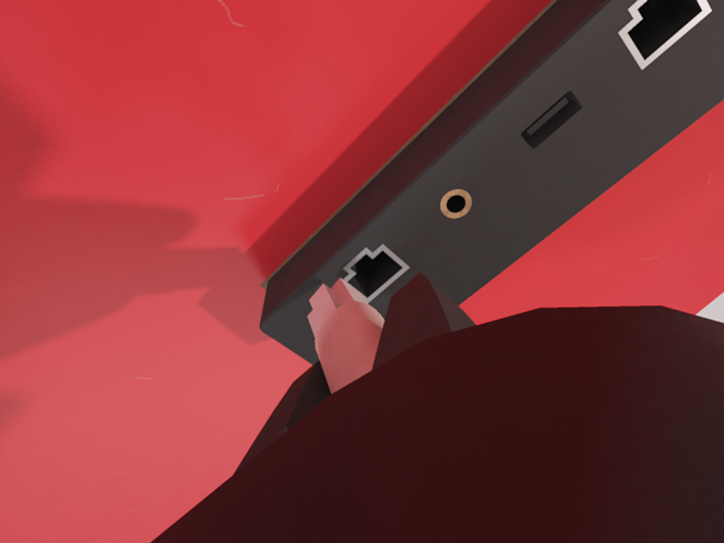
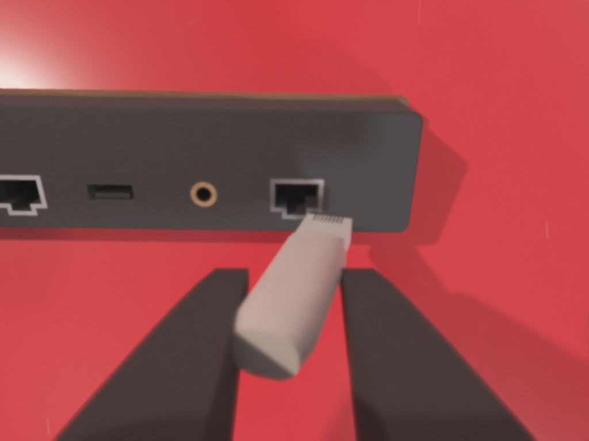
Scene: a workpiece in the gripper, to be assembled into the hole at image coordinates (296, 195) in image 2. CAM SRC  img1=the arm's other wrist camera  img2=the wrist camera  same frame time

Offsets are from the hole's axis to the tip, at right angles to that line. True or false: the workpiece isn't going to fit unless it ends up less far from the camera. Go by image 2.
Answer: True

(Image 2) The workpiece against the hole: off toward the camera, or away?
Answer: away

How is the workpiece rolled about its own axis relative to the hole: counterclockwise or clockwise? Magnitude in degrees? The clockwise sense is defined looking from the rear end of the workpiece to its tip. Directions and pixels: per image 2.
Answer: 1 degree counterclockwise

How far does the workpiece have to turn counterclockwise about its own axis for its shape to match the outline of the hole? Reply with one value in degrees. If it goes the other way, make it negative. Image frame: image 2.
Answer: -1
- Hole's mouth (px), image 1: (374, 274)
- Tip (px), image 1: (334, 304)
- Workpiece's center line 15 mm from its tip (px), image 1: (349, 333)
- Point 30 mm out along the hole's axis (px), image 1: (387, 359)
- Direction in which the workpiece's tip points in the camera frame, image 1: [-0.25, -0.33, 0.91]
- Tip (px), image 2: (329, 227)
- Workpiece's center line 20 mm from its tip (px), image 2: (310, 264)
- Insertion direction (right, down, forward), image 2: [0.00, -0.41, 0.91]
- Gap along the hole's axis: 8.6 mm
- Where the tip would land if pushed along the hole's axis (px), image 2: (326, 214)
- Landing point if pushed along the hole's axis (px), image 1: (333, 283)

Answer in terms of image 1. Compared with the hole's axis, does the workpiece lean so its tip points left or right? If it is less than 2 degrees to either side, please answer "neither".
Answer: Left

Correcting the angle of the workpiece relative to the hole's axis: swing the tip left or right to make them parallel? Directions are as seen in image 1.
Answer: Right

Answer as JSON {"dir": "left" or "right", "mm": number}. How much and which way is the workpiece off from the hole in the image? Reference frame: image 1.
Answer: {"dir": "left", "mm": 10.1}

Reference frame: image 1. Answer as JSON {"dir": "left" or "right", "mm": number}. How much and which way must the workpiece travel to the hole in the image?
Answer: {"dir": "right", "mm": 10.1}
